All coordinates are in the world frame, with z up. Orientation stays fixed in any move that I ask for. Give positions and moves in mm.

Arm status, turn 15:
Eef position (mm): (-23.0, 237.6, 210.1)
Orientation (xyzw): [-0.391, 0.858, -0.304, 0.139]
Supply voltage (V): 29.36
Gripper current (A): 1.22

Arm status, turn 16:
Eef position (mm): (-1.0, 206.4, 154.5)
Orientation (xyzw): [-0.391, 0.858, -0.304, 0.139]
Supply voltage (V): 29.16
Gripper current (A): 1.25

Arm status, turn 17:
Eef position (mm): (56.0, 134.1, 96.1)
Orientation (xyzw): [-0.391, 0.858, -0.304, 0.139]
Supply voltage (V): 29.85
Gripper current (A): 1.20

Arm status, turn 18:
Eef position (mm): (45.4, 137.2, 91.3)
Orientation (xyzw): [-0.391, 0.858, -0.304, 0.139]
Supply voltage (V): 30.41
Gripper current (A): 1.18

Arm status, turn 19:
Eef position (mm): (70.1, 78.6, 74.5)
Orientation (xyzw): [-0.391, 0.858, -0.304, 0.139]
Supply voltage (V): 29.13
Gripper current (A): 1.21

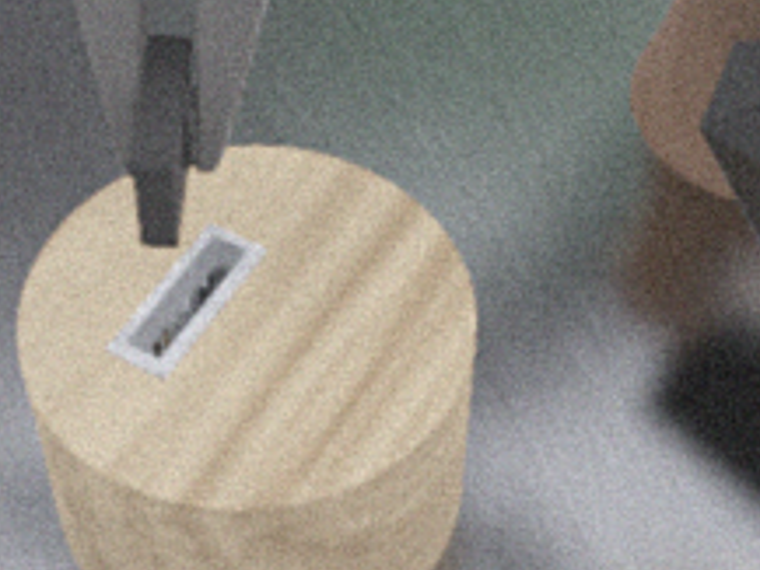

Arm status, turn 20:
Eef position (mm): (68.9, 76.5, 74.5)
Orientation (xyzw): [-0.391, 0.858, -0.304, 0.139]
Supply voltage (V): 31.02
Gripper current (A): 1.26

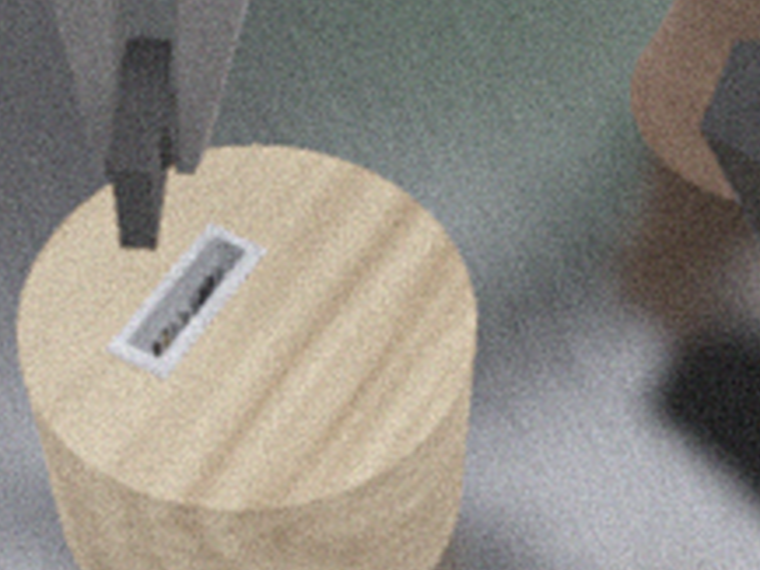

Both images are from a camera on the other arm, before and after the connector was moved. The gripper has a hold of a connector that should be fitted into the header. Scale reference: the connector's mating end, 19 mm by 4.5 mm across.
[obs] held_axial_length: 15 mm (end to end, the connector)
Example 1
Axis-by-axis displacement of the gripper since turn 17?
(12.9, -57.6, -21.6)
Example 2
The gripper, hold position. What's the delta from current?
(0.0, 0.0, 0.0)
